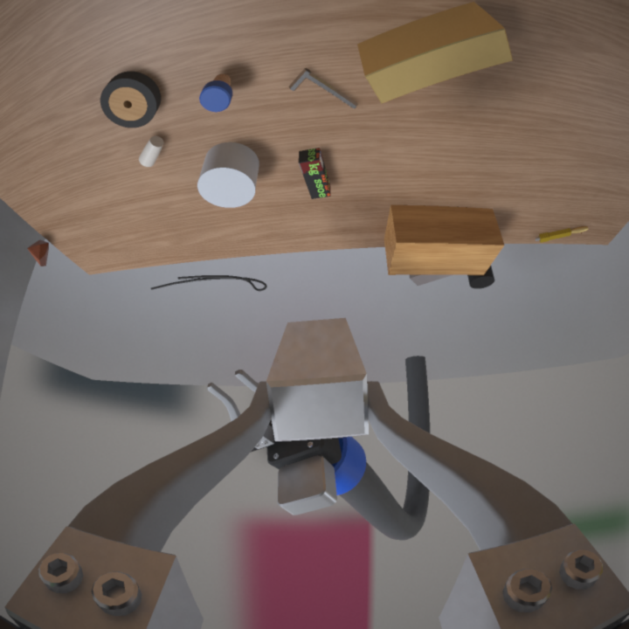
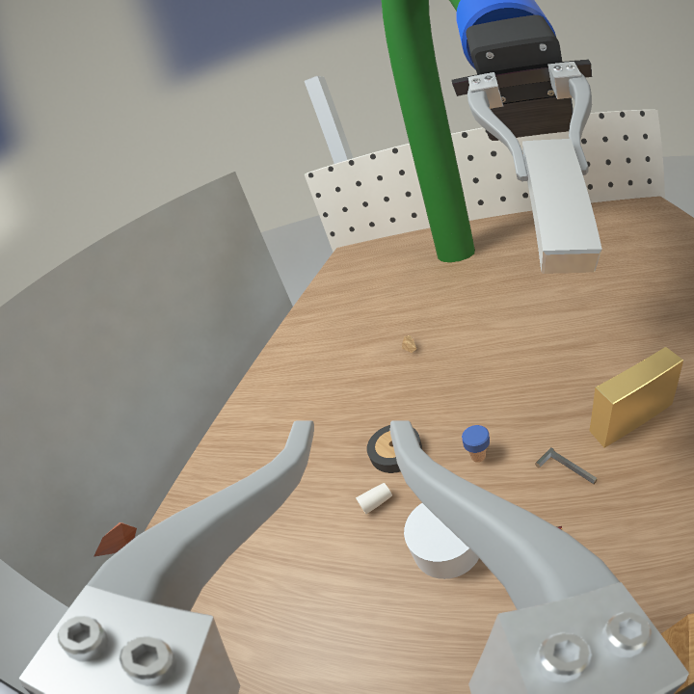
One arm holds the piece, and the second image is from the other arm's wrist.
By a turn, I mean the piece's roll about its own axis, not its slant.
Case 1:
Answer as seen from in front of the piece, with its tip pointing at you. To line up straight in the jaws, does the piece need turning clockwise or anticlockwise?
anticlockwise
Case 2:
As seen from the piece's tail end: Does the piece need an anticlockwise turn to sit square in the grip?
no
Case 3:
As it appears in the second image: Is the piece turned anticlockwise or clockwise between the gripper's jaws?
clockwise
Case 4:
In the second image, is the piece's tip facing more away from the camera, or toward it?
toward
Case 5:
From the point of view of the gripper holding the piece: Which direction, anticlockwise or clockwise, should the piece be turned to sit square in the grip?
clockwise
